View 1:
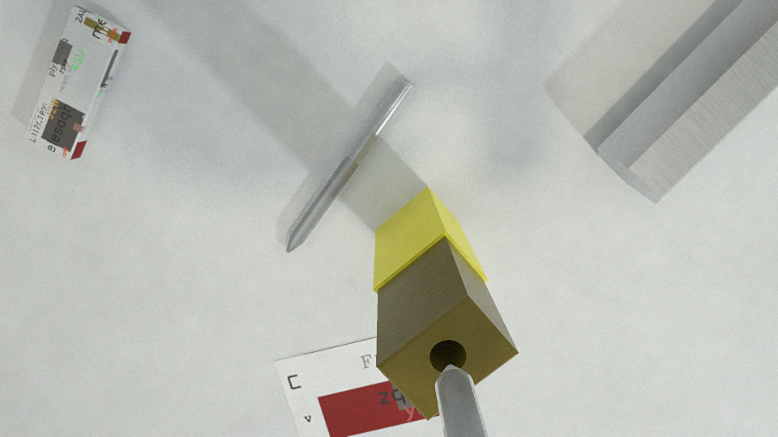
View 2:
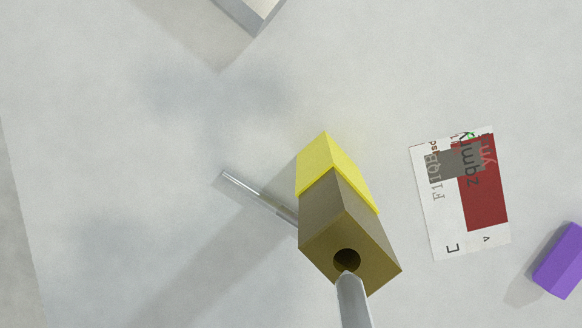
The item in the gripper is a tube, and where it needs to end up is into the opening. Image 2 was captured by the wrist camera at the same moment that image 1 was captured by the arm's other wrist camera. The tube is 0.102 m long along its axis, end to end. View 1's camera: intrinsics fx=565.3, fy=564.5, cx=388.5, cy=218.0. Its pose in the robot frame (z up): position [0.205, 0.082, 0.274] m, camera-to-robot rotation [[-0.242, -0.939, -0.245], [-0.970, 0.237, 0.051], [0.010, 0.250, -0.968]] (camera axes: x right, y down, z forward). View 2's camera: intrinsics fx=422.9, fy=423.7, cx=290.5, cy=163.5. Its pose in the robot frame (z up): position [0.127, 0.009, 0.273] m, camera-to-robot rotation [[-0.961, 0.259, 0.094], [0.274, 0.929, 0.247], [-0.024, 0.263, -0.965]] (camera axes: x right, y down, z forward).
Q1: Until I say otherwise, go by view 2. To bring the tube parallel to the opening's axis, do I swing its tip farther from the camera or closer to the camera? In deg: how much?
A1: 0°
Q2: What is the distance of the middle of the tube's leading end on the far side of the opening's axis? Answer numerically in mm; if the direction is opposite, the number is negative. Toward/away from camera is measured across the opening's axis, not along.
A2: 0
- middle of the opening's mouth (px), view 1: (448, 356)
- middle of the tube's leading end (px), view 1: (450, 368)
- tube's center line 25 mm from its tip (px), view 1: (464, 429)
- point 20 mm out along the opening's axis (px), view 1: (457, 398)
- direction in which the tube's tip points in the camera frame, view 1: [-0.01, -0.25, 0.97]
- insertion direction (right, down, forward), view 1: [-0.01, -0.25, 0.97]
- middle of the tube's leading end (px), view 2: (346, 273)
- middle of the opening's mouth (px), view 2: (346, 260)
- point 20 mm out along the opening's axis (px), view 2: (353, 292)
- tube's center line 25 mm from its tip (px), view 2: (355, 319)
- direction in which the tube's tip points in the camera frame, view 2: [0.02, -0.26, 0.96]
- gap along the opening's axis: 8 mm
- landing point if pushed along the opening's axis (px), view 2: (343, 261)
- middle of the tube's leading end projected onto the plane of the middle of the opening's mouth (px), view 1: (446, 353)
